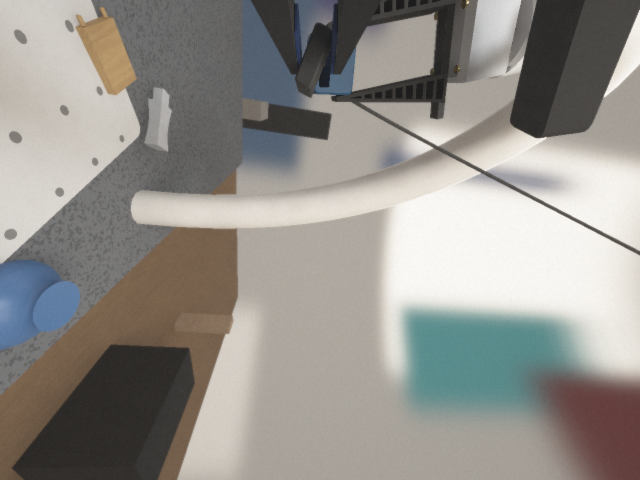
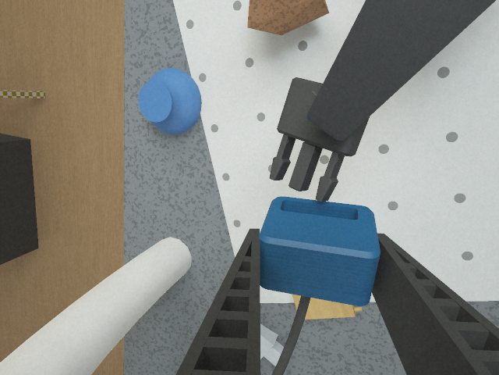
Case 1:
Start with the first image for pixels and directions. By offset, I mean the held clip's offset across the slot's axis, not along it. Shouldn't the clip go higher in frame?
Yes
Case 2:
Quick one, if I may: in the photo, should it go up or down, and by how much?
Up, 6.2 mm
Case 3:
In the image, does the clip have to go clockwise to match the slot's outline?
No.
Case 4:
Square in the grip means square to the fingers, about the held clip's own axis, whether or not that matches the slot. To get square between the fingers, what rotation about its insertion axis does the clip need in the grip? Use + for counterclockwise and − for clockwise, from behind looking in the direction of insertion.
25°
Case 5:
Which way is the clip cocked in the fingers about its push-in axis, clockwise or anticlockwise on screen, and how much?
clockwise, 25°
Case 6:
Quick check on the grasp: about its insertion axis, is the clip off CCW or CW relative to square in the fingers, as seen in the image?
CW
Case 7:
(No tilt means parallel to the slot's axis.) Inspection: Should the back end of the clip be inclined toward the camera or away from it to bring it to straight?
The back end should be inclined 12° away from the camera.
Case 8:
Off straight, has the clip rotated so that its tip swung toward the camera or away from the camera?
Away from the camera
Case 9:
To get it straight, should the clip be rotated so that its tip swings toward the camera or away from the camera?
Toward the camera
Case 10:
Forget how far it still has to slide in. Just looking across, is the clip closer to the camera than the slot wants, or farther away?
closer
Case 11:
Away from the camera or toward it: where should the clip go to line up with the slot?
Away from it
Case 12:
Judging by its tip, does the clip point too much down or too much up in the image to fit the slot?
down
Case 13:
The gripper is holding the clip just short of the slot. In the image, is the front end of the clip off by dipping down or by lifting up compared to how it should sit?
down
